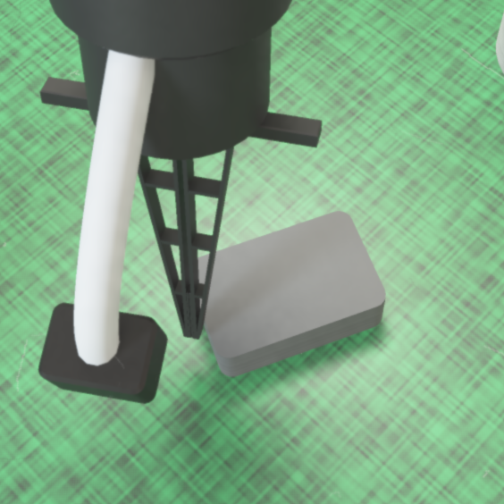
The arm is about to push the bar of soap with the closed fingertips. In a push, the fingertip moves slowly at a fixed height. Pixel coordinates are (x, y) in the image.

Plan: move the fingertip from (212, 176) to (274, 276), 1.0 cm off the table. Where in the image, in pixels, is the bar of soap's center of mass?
(286, 292)

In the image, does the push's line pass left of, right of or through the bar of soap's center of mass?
Through it

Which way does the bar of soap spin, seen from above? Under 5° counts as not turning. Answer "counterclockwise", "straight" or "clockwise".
straight
